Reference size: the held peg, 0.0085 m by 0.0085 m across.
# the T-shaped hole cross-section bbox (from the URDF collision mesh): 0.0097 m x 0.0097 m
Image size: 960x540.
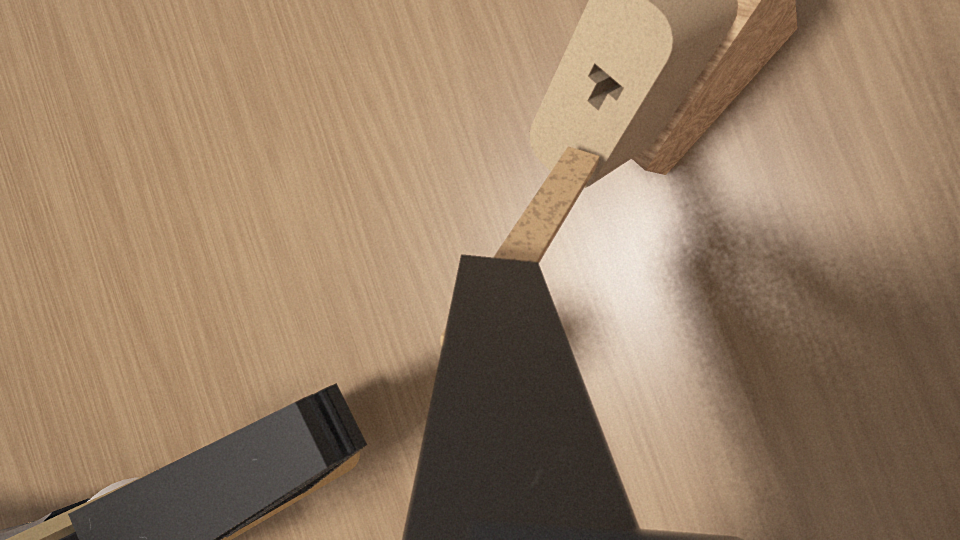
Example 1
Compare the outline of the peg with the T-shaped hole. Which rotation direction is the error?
Counterclockwise

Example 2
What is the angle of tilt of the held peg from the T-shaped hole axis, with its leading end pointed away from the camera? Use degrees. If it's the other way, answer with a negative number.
10.0

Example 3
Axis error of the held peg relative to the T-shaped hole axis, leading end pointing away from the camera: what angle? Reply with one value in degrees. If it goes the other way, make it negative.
10.0

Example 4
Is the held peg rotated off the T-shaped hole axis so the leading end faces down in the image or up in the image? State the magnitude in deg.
15.3° up

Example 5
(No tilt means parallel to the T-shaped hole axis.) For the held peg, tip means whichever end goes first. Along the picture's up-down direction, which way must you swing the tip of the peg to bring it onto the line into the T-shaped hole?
Downward

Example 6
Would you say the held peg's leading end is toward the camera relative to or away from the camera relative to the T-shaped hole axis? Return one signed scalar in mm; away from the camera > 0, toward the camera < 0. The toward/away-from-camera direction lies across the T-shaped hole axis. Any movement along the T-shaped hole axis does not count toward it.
14

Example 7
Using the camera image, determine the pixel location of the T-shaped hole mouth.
(600, 91)

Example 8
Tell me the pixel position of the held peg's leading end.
(581, 163)

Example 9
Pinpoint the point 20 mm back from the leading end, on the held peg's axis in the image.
(554, 207)

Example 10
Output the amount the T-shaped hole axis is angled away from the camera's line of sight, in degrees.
39.3

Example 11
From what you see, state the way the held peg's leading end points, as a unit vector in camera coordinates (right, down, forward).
[0.42, -0.62, 0.66]

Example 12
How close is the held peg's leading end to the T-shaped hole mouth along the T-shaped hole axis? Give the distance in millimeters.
3 mm
